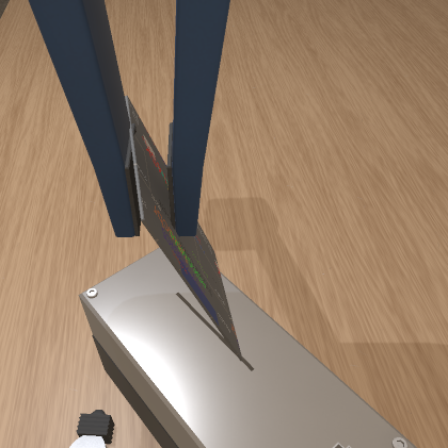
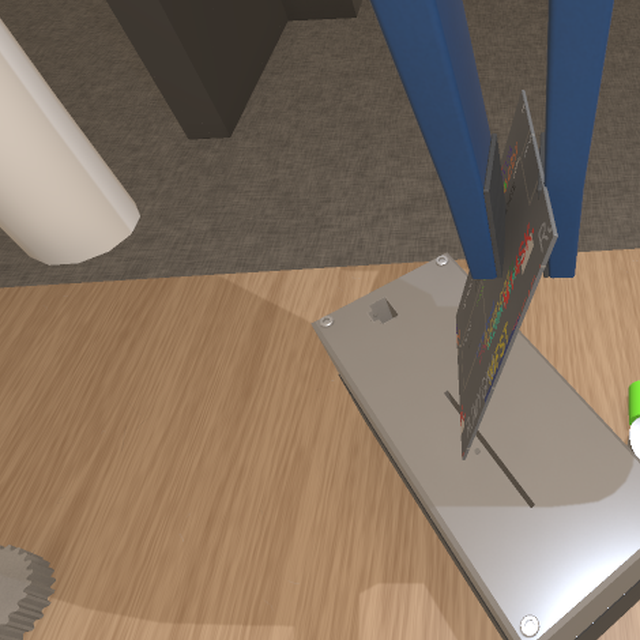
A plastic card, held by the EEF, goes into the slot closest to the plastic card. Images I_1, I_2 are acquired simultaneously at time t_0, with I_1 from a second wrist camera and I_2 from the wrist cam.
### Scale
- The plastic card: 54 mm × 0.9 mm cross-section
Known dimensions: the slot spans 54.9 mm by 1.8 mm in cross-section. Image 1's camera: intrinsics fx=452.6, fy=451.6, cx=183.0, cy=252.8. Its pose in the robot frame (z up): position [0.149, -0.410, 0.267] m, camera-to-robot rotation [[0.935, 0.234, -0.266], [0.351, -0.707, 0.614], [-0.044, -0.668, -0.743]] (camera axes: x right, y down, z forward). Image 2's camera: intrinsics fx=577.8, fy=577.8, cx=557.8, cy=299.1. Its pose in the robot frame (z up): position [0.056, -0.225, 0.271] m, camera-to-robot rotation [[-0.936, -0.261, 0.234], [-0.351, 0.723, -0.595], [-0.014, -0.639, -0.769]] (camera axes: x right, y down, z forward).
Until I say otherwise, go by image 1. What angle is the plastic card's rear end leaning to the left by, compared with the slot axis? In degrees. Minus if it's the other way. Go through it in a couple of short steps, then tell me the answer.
Lower end at (226, 301)
50 mm back along its center line: (182, 228)
If it were straight, that would be at (230, 212)
The difference has a component of 48.2 px to the left
At about 3.05 px/mm, that's 48.2 / 3.05 = 15.8 mm
Its rear end leans asin(15.8 / 50) = 18° that way, so its lower end points to the right
So: +18
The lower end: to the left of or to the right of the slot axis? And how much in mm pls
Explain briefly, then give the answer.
Lower end at (226, 301), slot at (212, 328)
Gap along the axis ≈ 30.9 mm
Pushed straight in, it lands at (224, 341)
Its miss has a component of 12.8 px to the right
Scale that way ≈ 2.15 px/mm
Offset = 12.8 / 2.15 = 6.0 mm
So: right, 6.0 mm
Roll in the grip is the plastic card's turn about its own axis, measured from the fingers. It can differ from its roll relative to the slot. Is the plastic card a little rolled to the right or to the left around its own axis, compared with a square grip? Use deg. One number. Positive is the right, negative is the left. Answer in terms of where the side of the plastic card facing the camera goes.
+10
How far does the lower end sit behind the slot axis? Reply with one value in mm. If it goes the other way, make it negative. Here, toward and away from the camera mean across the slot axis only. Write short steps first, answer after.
Image 1: lower end at (226, 301), slot at (212, 328)
Image 2: lower end at (459, 381), slot at (486, 445)
Let g be the gap along the axis, d the offset away from image 1's camera, and s the offset to the right in image 1
s ≈ 6.0 mm
In image 1 it looks 11.1 mm out along the axis: 0.54 g + 0.84 d - 0.02 s = 11.1
In image 2 it looks 21.1 mm out along the axis: 0.45 g - 0.83 d + 0.32 s = 21.1
Solving: g = 30.8 mm, d = -6.4 mm
So: -6.4
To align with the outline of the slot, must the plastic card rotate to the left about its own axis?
no
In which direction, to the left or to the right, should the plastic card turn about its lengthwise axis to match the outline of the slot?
right
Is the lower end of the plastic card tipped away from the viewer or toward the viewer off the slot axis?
away
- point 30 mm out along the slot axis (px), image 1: (212, 290)
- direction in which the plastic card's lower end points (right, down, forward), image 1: [0.36, 0.56, 0.75]
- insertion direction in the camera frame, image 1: [0.04, 0.67, 0.74]
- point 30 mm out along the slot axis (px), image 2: (475, 401)
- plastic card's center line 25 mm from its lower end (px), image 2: (476, 331)
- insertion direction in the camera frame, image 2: [0.01, 0.64, 0.77]
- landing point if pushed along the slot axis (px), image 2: (472, 427)
